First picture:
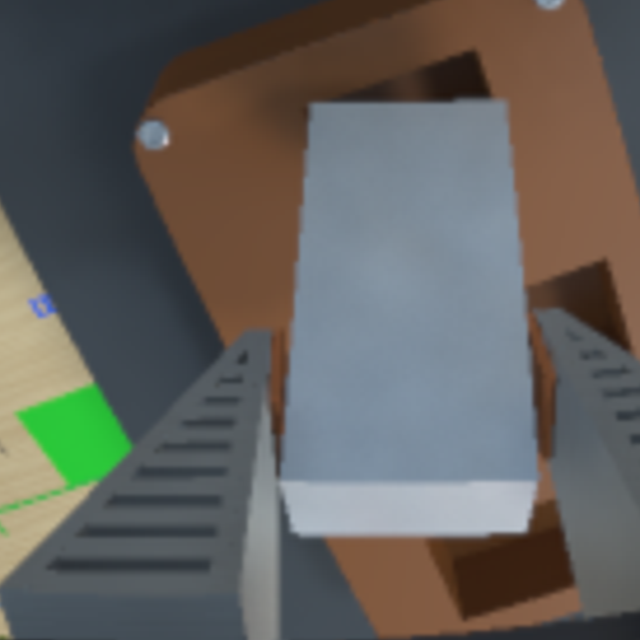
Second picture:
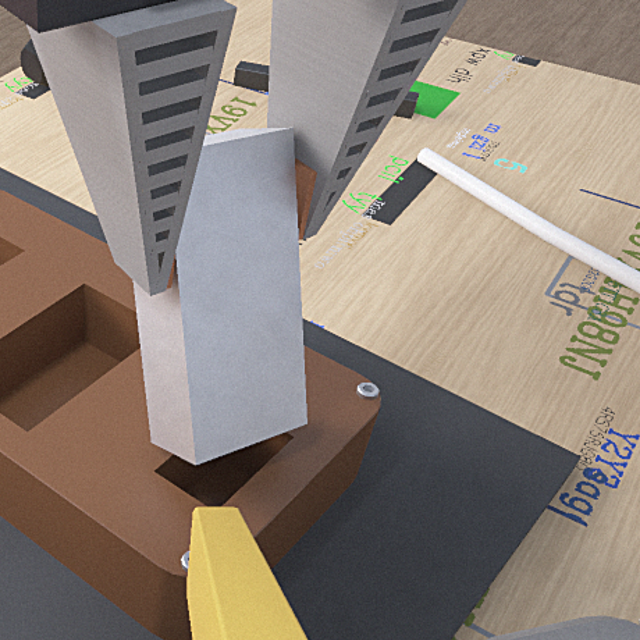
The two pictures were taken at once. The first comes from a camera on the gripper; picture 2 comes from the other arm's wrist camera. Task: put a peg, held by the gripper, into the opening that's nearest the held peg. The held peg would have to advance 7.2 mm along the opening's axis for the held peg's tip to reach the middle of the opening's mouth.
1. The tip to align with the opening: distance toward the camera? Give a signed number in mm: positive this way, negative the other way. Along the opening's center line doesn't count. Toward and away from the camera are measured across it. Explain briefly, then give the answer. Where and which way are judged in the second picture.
The second picture: tip at (228, 433), opening at (225, 453)
The first picture: tip at (408, 139), opening at (405, 124)
Let g be the gap along the axis, d the offset away from the second picture's camera, and s the offset to the right in the second picture
s ≈ 0.0 mm
In the second picture it looks 5.0 mm out along the axis: 0.69 g + 0.73 d = 5.0
In the first picture it looks 0.0 mm across the axis (right is positive): -0.82 d - 0.57 s = 0.0
Solving: g = 7.2 mm, d = 0.0 mm
Final answer: 0.0
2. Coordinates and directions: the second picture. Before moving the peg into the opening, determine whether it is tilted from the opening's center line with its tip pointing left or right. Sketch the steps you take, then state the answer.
Tip at (228, 433)
50 mm back along its center line: (212, 223)
If it were straight, that would be at (260, 259)
The difference has a component of 57.0 px left
At about 4.85 px/mm, that's 57.0 / 4.85 = 11.8 mm
Its tail end leans asin(11.8 / 50) = 14° that way, so its tip points right
Final answer: Right
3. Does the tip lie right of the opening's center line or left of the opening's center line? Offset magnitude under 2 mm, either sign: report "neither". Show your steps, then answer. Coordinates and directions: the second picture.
Tip at (228, 433), opening at (225, 453)
Gap along the axis ≈ 7.2 mm
Pushed straight in, it lands at (225, 453)
Its miss has a component of 0.1 px left
Scale that way ≈ 4.19 px/mm
Offset = 0.1 / 4.19 = 0.0 mm
Final answer: neither
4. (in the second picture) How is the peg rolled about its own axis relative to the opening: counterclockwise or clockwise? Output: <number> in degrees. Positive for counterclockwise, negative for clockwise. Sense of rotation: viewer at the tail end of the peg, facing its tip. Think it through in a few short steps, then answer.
Across its tip, its midline runs from (172, 453) to (281, 414)
Matched to the opening, that would run from (187, 458) to (266, 410)
So it's rolled about 17° clockwise
Final answer: -17
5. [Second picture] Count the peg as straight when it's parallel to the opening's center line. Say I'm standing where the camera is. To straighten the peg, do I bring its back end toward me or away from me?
Toward
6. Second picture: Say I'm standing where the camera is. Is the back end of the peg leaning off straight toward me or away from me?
Away
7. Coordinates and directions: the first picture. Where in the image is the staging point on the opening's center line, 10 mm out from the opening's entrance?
(410, 145)
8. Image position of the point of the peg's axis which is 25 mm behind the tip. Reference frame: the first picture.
(409, 256)
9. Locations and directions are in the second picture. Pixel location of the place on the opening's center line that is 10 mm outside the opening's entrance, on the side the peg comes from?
(230, 425)
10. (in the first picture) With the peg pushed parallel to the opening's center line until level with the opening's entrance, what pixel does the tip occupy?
(405, 124)
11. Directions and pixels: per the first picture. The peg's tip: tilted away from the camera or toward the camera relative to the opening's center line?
Toward
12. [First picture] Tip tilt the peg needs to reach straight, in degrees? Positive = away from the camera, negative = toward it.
+24°
